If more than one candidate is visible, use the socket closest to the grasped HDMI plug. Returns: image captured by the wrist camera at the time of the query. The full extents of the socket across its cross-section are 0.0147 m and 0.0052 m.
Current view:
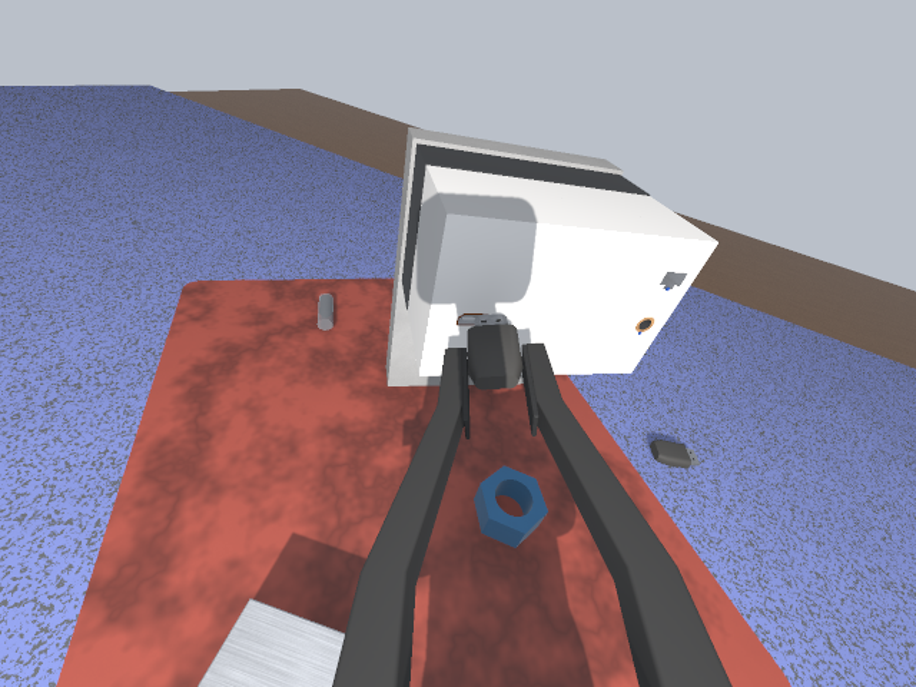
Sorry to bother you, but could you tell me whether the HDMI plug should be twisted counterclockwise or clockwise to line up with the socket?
Clockwise
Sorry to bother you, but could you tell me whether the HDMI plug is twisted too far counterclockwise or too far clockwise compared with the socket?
Counterclockwise
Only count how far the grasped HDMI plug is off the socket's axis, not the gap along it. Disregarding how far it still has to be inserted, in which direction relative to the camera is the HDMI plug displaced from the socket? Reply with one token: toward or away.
toward
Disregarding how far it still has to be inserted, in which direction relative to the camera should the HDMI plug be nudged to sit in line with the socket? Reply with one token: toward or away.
away
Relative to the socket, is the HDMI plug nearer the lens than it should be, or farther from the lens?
Nearer
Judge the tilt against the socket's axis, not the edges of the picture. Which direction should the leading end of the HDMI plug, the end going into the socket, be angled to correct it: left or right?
left
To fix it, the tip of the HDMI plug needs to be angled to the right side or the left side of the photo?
It needs to be angled to the left side.
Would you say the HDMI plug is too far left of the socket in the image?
No
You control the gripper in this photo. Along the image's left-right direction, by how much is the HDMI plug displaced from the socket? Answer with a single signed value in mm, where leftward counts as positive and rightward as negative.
-6.7 mm
